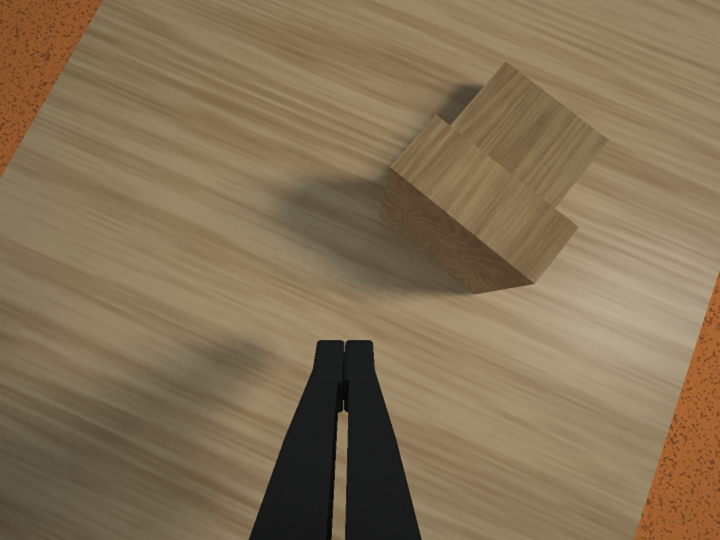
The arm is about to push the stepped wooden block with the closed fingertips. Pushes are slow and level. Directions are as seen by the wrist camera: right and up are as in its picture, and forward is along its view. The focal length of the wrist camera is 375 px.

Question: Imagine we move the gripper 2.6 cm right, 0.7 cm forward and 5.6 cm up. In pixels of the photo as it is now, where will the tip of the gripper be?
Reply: [426, 176]

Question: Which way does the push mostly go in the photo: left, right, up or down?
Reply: up

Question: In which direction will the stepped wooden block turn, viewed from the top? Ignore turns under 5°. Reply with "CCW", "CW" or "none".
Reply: CW
